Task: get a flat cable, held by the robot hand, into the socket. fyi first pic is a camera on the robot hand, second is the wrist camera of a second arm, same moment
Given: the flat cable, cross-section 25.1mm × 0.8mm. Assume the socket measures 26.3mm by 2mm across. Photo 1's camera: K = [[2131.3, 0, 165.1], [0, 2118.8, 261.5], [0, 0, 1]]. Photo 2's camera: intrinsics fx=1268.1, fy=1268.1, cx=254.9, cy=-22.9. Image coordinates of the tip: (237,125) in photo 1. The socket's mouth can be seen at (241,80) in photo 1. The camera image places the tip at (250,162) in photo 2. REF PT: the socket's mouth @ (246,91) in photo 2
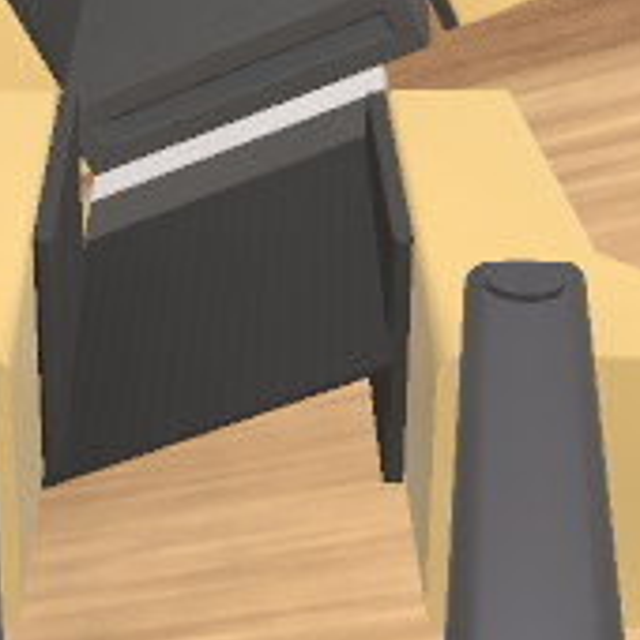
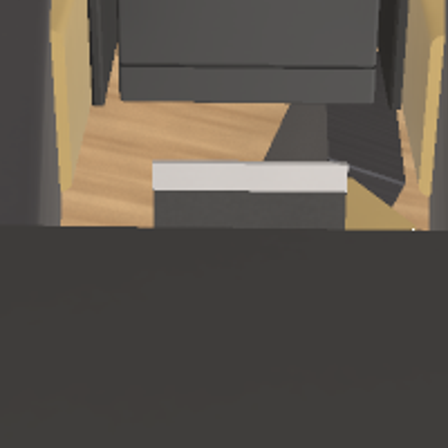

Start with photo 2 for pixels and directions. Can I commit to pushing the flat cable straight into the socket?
No. Move the flat cable 0.5 mm to the left and 1.0 mm further from the camera. Then guide it straight in.
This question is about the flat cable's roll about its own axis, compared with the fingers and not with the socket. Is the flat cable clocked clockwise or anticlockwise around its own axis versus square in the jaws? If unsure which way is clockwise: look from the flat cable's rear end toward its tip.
Anticlockwise
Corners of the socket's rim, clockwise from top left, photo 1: (96,126), (381,13), (391,32), (107,144)
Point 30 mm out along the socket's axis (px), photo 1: (225,277)
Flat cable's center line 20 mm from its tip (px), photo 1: (226,262)
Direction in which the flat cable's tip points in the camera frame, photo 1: [0.07, -0.55, 0.83]
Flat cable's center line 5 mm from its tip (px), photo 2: (249,195)
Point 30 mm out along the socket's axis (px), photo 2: (244,288)
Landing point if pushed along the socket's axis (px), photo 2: (251,94)
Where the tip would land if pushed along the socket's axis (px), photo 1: (241,68)
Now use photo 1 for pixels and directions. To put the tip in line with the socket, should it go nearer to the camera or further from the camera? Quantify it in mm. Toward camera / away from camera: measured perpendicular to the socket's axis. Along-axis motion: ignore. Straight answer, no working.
1.1 mm further
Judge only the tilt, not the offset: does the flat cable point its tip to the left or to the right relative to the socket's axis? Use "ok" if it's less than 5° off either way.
ok
